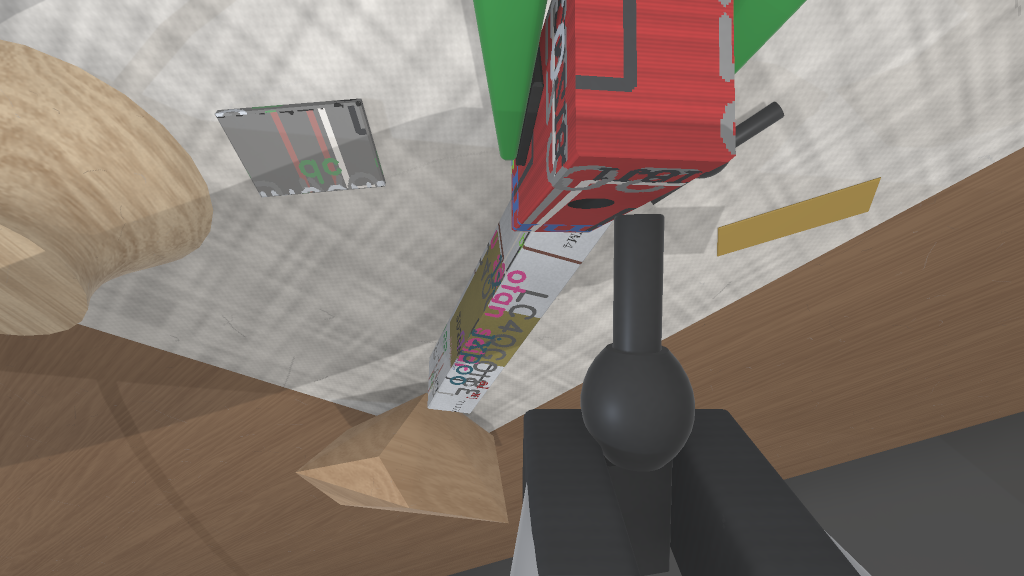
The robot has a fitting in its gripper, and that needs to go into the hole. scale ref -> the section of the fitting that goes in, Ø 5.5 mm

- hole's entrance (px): (590, 203)
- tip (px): (638, 215)
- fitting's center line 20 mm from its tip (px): (635, 385)
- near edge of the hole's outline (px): (589, 198)
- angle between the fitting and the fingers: 75°
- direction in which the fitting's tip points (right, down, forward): [-0.01, -1.00, -0.10]
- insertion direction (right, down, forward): [0.00, -1.00, 0.02]
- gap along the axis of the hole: 2 mm
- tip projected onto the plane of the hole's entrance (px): (638, 196)

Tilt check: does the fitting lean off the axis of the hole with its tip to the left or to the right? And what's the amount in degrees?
1° right

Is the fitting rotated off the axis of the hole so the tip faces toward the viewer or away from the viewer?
toward

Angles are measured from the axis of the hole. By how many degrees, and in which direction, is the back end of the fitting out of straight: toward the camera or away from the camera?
7°, away from the camera

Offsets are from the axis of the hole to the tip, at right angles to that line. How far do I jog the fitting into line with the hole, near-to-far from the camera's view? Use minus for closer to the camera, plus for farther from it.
+3 mm

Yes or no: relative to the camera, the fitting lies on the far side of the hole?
No
